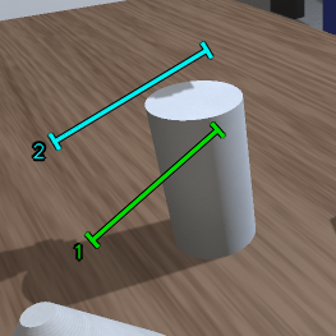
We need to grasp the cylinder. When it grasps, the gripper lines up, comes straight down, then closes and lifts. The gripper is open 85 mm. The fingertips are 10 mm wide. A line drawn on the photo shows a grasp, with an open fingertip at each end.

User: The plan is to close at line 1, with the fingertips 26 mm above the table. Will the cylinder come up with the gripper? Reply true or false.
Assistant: false
